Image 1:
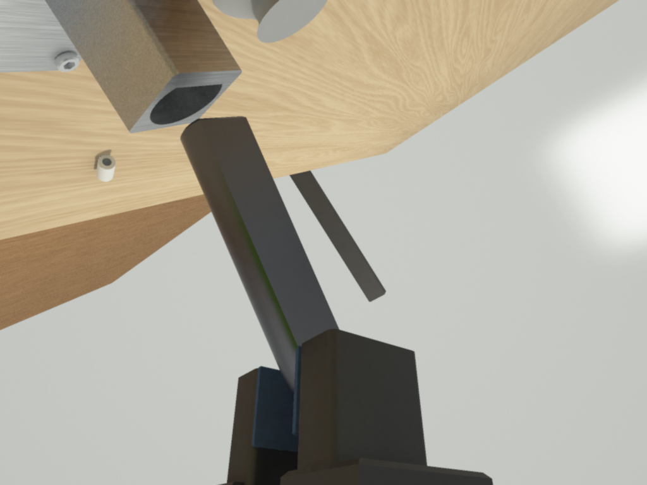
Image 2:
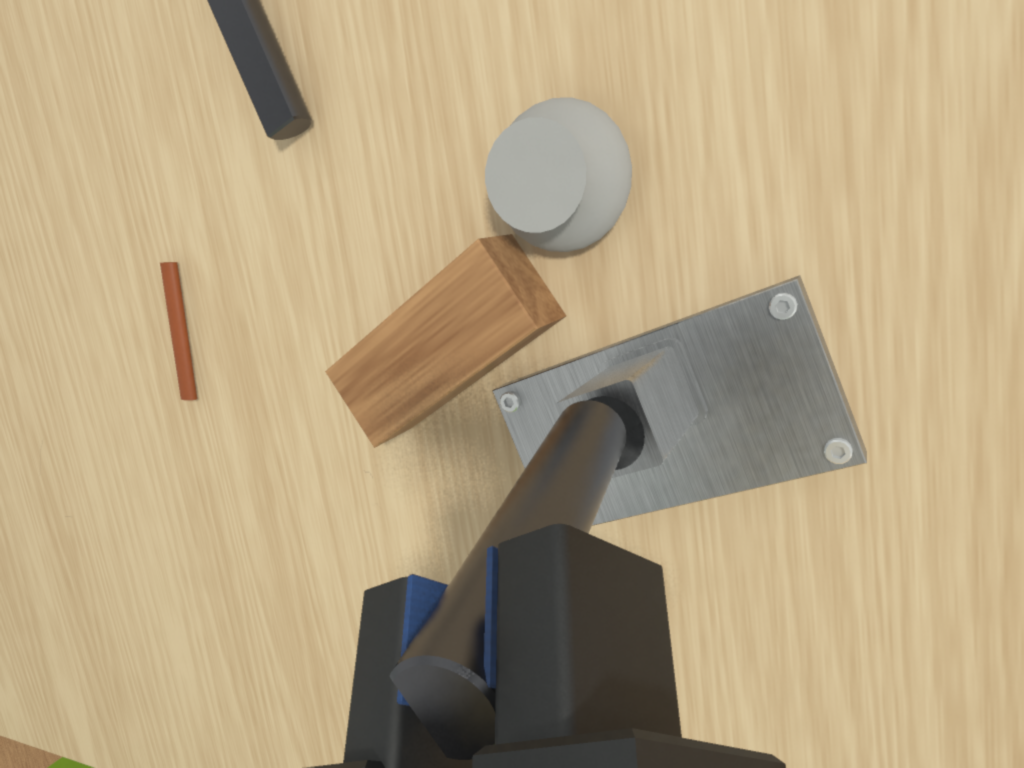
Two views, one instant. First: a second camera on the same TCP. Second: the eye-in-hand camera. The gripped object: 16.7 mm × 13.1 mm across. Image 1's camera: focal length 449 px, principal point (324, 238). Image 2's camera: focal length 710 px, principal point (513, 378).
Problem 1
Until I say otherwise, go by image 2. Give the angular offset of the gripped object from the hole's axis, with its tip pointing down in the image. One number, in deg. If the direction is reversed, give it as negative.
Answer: -6
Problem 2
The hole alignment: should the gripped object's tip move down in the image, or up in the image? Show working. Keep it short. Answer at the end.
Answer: Tip at (591, 431), hole at (606, 433)
Gap along the axis ≈ 7.3 mm
Pushed straight in, it lands at (601, 423)
Its miss has a component of 9.9 px up in the image
Scale that way ≈ 3.88 px/mm
Offset = 9.9 / 3.88 = 2.6 mm
Answer: Down
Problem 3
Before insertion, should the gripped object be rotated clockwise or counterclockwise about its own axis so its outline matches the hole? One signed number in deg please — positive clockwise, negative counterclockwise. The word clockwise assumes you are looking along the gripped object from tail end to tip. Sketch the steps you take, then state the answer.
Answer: Across its tip, its midline runs from (575, 405) to (607, 458)
Matched to the hole, that would run from (578, 404) to (604, 459)
So it's rolled about 7° counterclockwise
Answer: +7
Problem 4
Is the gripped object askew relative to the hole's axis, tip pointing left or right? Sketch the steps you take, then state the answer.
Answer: Tip at (591, 431)
50 mm back along its center line: (528, 551)
If it were straight, that would be at (493, 518)
The difference has a component of 34.0 px right
At about 5.31 px/mm, that's 34.0 / 5.31 = 6.4 mm
Its tail end leans asin(6.4 / 50) = 7° that way, so its tip points left
Answer: Left
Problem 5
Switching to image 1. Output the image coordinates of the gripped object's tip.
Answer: (212, 125)
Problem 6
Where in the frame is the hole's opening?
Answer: (187, 101)
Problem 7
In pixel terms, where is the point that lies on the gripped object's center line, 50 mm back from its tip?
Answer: (295, 316)
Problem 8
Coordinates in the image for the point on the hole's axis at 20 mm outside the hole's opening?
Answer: (233, 173)
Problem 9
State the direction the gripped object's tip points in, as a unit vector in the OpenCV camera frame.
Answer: [-0.40, -0.91, 0.04]
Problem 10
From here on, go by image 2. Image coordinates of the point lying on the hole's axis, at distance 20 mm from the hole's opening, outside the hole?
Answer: (577, 461)
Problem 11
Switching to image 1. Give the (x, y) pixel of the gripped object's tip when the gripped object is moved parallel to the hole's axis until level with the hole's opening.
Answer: (196, 99)
